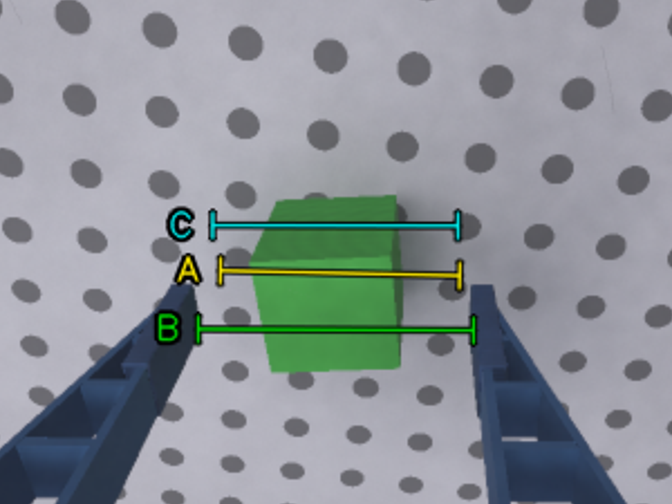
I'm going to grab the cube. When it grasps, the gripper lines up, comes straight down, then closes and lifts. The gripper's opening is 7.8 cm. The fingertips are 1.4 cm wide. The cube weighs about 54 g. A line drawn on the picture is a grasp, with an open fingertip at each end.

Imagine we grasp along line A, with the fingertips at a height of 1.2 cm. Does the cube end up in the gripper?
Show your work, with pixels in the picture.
Open fingertips: (220, 270) and (459, 275)
Way in: clear.
The fingers overlap it by 2.7 cm from their tips.
Width at the pads: 4.0 cm
Once gripped, the pads press on it head-on.
Weight: about 54 g
Center of mass: (335, 280), 0.2 cm horizontally from the middle of where it's gripped
The pads can hold that.
Answer: Yes.
